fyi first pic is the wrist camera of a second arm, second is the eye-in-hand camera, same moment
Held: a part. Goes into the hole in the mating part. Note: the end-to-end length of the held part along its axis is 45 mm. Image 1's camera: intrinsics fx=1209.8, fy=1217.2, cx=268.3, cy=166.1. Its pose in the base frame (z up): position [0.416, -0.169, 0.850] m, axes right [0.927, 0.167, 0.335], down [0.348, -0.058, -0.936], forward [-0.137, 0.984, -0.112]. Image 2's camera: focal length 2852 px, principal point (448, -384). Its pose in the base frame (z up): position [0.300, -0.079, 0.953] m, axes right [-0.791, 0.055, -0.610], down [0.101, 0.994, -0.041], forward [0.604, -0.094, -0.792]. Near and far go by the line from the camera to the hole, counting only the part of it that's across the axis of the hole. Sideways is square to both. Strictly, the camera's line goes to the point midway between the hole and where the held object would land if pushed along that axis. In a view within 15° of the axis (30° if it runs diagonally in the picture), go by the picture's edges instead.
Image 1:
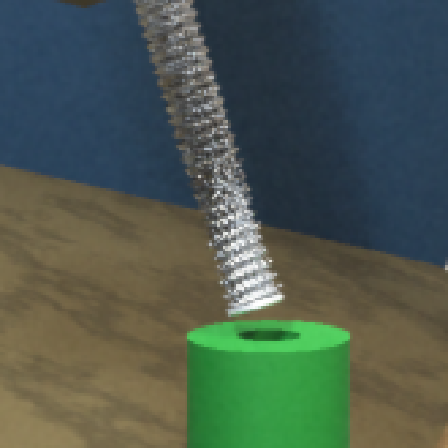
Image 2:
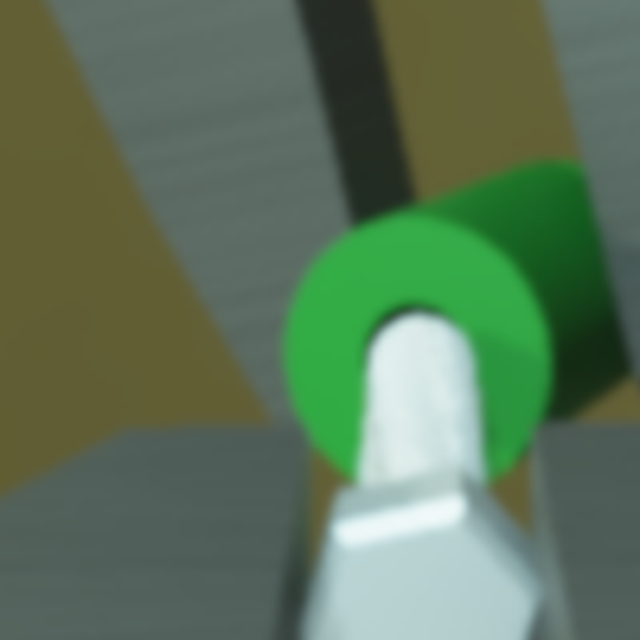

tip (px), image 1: (256, 308)
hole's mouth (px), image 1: (268, 335)
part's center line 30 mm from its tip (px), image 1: (168, 19)
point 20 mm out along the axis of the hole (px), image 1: (268, 131)
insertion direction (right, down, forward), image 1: [0.00, 1.00, 0.06]
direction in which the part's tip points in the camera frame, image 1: [0.30, 0.95, -0.07]
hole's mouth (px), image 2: (415, 358)
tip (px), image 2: (421, 367)
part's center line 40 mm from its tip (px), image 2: (423, 591)
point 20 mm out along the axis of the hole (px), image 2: (292, 426)
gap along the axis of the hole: 0.0026 m
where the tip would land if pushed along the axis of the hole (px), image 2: (435, 359)
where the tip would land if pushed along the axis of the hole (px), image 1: (256, 334)
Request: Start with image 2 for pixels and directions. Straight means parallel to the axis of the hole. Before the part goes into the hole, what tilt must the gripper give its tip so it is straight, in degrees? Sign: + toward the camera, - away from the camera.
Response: +15°
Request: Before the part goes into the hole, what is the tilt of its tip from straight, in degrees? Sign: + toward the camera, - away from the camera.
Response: -15°
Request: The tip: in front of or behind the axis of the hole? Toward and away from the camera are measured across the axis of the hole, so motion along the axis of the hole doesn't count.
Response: in front
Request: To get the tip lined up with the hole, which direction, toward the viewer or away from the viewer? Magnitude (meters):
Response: away, 0.0011 m
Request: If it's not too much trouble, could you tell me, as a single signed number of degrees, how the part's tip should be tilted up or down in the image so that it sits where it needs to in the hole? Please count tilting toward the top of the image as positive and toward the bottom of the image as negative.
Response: -12°
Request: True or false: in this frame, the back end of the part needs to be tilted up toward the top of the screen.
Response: True
